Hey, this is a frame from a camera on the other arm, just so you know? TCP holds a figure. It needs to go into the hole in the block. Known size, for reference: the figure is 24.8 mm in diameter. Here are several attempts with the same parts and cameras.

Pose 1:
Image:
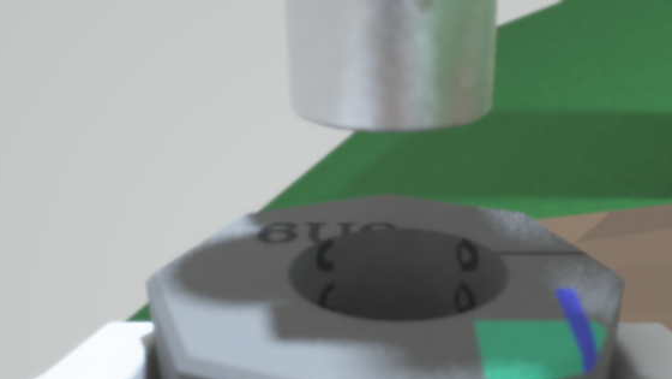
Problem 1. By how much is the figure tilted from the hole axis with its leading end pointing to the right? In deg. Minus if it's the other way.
0.0
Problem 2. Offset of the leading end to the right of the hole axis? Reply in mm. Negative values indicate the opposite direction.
-1
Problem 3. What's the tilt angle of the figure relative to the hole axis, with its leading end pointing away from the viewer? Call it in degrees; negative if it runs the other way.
0.0
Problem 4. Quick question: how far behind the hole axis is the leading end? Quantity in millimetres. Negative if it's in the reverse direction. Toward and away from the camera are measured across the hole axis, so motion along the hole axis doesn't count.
7
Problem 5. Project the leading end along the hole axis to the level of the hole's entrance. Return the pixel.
(390, 247)
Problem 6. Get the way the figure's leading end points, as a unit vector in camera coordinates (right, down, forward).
[0.00, 0.88, 0.48]

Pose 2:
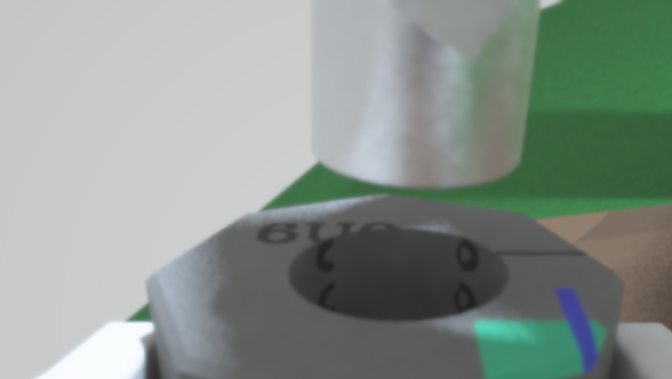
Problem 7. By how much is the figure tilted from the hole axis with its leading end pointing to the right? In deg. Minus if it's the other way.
-2.5
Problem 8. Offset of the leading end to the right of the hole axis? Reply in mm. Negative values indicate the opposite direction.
2
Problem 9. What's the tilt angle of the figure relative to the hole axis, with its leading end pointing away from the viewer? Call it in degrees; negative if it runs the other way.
2.2
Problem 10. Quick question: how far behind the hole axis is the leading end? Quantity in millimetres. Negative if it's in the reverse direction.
0
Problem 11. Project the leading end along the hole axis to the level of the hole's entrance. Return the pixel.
(413, 268)
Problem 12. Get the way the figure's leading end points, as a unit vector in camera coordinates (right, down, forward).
[-0.04, 0.86, 0.51]

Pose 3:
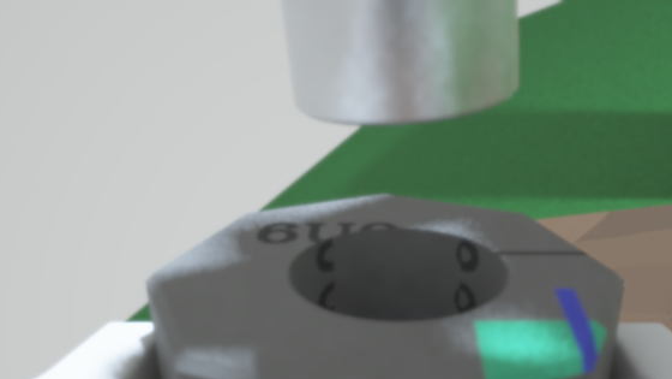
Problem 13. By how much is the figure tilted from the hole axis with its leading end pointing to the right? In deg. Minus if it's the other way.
4.9
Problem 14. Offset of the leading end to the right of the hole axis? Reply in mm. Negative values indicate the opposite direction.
1
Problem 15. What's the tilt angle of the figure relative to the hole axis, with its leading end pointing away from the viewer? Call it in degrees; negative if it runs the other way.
0.7
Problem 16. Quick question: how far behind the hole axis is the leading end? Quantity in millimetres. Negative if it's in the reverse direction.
-3
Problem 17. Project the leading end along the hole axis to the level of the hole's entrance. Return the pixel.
(403, 278)
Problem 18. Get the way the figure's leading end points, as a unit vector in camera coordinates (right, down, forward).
[0.09, 0.87, 0.49]

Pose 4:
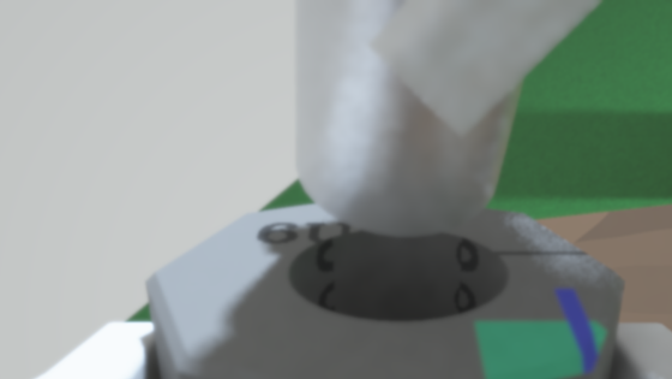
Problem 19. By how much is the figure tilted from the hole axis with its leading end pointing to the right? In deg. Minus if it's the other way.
-5.1
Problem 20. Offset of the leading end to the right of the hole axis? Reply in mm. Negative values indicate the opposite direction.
0
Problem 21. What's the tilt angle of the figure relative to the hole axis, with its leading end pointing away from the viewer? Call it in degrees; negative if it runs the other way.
23.5
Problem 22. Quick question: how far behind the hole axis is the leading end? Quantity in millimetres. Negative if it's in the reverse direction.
2
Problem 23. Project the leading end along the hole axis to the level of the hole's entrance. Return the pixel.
(396, 261)
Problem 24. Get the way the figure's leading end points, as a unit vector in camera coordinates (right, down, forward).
[-0.08, 0.61, 0.79]

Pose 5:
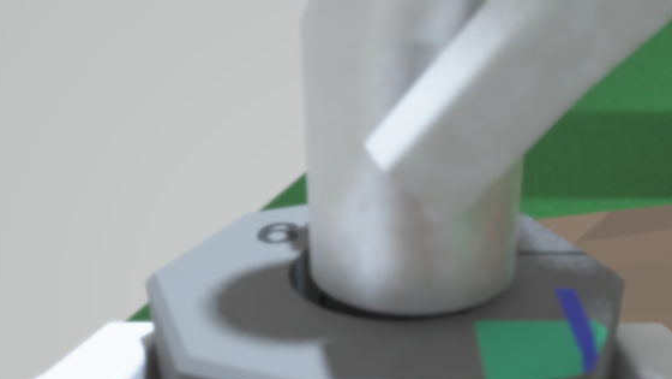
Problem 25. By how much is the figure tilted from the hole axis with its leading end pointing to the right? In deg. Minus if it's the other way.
0.0
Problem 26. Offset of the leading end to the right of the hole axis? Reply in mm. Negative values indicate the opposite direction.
2
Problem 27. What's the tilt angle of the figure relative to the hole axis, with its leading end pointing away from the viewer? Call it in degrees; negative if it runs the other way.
0.0
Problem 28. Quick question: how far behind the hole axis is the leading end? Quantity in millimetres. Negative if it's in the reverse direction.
-3
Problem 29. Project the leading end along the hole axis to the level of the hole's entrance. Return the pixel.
(411, 280)
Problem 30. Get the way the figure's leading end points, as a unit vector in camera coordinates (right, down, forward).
[0.00, 0.88, 0.48]

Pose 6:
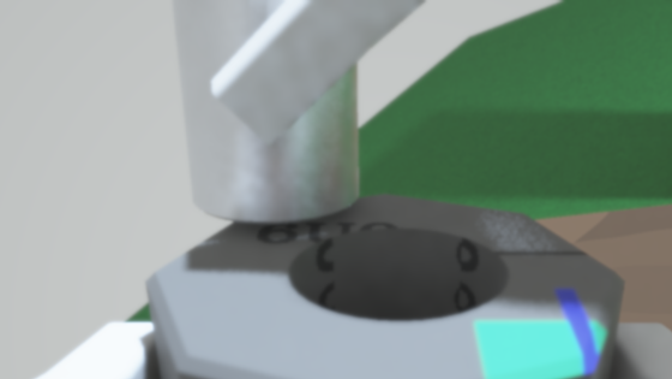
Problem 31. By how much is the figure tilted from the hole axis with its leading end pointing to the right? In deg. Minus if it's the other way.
-0.4
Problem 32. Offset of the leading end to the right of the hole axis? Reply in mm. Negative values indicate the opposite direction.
-16
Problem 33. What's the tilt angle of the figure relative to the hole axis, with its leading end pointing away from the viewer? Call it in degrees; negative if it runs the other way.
-2.3
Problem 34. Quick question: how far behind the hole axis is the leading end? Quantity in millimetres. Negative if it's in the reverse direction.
24
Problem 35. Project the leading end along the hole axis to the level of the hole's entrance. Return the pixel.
(277, 207)
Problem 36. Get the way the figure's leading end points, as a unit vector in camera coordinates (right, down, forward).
[0.00, 0.90, 0.44]

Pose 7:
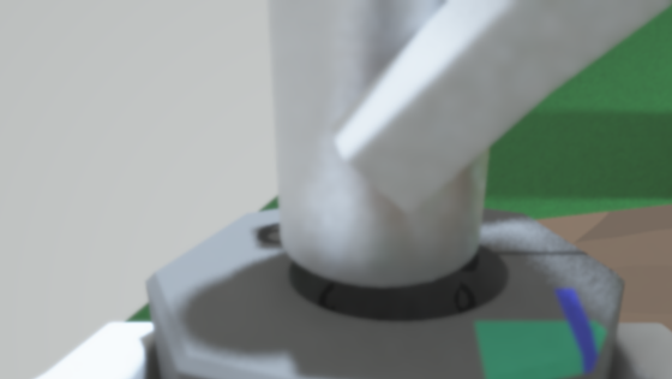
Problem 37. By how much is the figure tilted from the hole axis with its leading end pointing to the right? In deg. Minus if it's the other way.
-1.5
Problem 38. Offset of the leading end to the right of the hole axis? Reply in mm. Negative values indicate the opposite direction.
-2
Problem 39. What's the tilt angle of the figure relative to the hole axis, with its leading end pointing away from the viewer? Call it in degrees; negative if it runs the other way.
6.8
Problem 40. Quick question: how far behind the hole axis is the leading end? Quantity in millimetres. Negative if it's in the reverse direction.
0
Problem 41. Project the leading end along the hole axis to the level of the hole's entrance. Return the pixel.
(380, 268)
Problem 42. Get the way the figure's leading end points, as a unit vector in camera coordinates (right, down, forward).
[-0.02, 0.81, 0.58]

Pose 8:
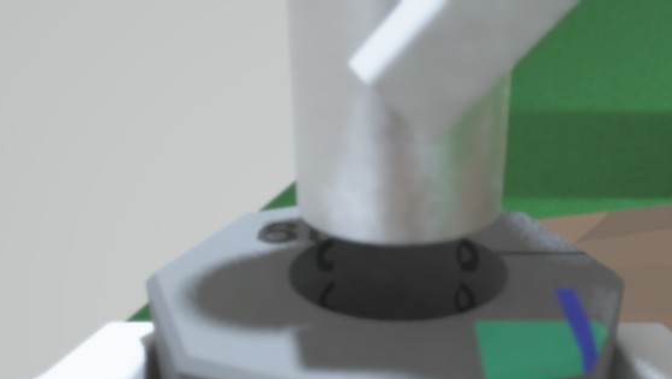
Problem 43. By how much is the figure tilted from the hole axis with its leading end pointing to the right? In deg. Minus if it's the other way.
0.0
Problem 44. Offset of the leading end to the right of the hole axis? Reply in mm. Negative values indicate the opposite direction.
0
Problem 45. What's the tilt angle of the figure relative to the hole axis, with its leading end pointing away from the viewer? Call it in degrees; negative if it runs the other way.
0.0
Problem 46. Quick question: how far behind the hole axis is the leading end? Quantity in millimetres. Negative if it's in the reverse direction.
0
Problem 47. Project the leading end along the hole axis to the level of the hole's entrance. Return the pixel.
(398, 269)
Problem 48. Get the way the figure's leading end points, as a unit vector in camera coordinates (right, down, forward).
[0.00, 0.88, 0.48]
